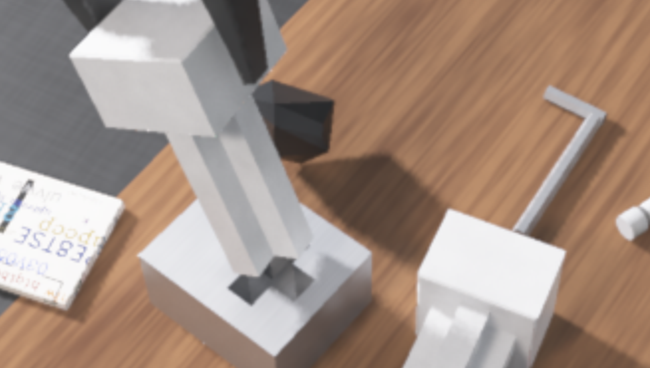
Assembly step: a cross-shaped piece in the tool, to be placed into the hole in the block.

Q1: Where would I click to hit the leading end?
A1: (269, 243)
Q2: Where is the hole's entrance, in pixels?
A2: (269, 265)
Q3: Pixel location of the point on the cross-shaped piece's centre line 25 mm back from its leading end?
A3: (249, 200)
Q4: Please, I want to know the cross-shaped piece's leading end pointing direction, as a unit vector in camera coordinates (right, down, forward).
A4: [0.27, 0.78, 0.57]
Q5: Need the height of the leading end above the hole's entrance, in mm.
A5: 17.2
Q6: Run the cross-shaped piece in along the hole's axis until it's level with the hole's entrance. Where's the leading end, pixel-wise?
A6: (271, 263)
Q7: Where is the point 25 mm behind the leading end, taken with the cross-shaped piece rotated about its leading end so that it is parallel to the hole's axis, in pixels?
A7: (266, 211)
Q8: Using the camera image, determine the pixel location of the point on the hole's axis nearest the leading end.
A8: (267, 245)
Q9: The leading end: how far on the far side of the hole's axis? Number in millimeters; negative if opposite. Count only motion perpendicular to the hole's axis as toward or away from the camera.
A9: 1.1
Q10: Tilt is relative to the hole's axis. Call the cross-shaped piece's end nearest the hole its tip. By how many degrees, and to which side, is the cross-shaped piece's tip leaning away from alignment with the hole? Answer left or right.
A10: 14.5 degrees, right
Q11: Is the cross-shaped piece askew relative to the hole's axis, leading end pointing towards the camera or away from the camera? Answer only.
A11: Towards
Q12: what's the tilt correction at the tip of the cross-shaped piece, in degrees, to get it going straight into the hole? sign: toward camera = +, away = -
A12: -19.9°
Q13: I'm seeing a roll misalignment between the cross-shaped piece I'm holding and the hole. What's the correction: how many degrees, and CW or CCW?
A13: 13.4° CW
